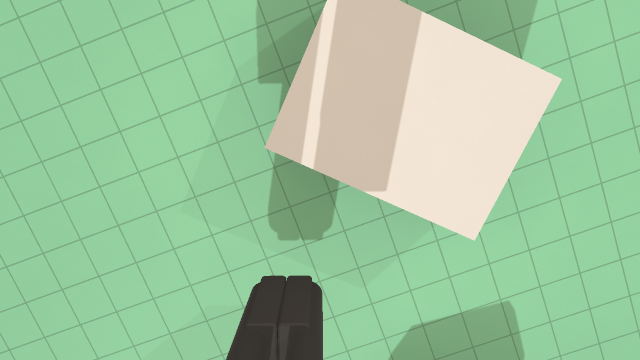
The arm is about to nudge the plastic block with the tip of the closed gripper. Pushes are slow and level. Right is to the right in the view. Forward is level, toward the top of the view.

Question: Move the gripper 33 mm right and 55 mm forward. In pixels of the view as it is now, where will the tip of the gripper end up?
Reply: [384, 141]

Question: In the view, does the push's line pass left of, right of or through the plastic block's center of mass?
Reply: Through it

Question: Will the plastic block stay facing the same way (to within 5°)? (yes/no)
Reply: yes

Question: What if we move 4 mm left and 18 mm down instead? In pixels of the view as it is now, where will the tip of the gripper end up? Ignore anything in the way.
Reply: [281, 277]

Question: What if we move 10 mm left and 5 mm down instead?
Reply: [261, 292]

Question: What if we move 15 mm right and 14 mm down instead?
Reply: [328, 281]

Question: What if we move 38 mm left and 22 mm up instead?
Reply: [153, 333]
